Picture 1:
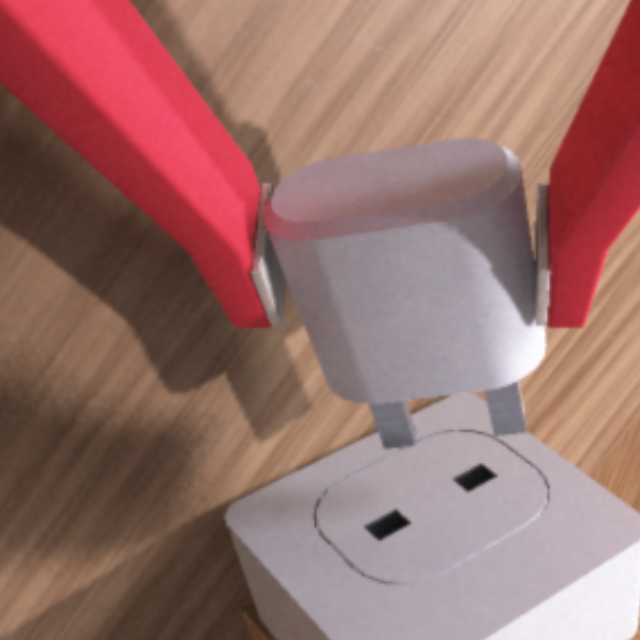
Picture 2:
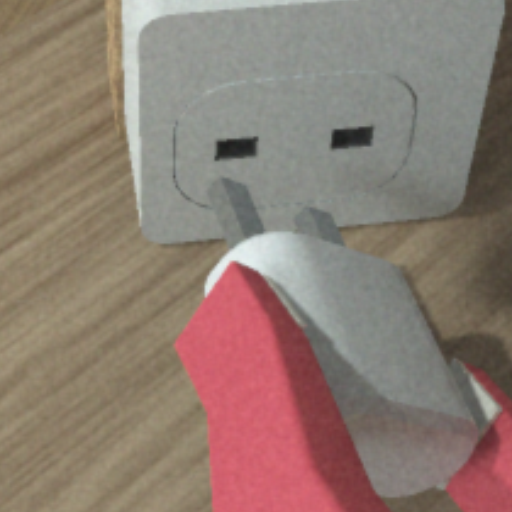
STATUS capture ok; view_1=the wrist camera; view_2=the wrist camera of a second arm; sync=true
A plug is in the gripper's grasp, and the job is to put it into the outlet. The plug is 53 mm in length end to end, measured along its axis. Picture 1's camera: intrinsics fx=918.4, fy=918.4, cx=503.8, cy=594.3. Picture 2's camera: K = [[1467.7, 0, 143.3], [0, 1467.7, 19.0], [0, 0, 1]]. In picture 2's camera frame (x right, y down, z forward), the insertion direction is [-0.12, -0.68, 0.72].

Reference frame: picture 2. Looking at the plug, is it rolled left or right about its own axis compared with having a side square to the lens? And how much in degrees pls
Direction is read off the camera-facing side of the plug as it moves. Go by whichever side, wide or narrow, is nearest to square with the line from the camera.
33.9° left
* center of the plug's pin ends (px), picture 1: x=455, y=435
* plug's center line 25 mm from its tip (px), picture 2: x=317, y=311
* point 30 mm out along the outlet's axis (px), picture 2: x=327, y=272
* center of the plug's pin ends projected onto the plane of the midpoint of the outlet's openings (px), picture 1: x=459, y=485
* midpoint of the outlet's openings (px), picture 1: x=432, y=500
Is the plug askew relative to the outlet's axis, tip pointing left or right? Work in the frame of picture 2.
left
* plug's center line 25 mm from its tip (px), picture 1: x=428, y=331
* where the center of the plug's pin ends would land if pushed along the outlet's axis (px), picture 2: x=257, y=146
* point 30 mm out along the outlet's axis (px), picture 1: x=416, y=376
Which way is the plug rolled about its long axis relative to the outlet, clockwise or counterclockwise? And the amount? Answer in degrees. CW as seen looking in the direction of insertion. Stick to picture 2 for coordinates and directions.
38.8° clockwise
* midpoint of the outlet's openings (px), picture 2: x=294, y=143
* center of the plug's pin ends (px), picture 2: x=269, y=200
